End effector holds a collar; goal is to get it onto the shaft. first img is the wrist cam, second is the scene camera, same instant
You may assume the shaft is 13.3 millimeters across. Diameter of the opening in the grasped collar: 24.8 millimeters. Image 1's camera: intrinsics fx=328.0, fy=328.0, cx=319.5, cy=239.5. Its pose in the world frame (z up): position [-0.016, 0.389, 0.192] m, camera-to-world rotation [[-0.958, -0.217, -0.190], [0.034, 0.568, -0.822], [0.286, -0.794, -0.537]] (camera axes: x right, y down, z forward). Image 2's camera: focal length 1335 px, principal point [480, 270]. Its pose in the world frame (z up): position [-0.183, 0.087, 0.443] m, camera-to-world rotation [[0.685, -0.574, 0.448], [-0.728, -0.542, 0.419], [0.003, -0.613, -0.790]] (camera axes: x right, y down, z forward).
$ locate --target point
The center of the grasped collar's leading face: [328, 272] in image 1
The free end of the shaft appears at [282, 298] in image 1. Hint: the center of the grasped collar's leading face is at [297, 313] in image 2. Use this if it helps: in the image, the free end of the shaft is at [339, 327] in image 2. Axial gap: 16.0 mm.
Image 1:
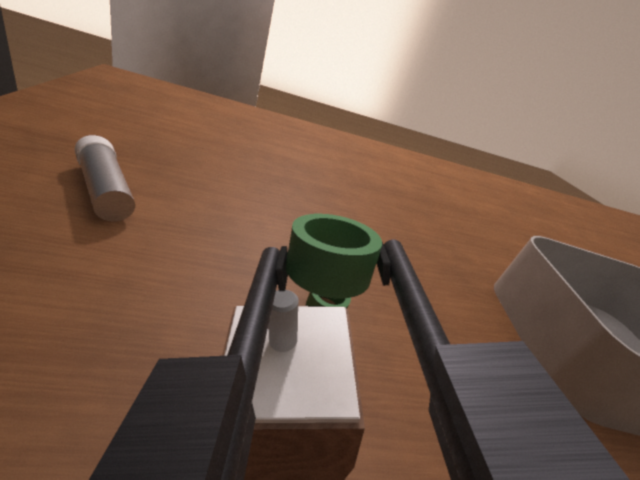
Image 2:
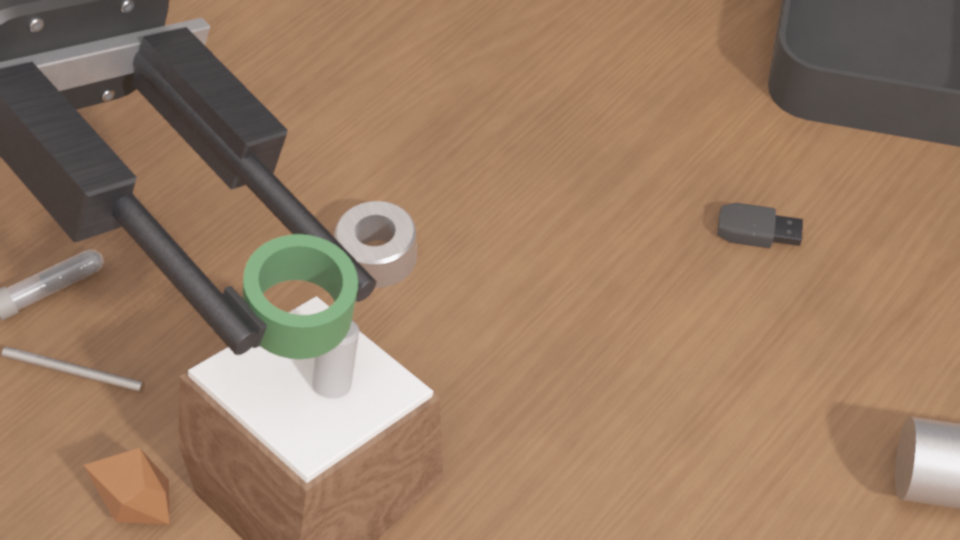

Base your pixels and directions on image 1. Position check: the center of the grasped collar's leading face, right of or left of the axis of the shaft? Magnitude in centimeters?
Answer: right, 1.79 cm
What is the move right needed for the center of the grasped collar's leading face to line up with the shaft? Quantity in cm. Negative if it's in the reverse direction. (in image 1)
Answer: -1.79
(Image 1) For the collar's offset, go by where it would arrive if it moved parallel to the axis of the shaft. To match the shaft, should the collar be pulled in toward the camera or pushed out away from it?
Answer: Pushed out
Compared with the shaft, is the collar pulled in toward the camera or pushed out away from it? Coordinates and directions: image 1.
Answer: Pulled in
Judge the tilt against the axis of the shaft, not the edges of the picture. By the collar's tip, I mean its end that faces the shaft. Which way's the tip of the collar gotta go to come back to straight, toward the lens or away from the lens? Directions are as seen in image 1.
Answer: Away
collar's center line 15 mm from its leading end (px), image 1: [335, 238]
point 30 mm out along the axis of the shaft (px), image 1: [281, 239]
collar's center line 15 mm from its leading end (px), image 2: [300, 285]
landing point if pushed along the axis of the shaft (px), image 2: [293, 349]
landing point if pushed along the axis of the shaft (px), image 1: [325, 301]
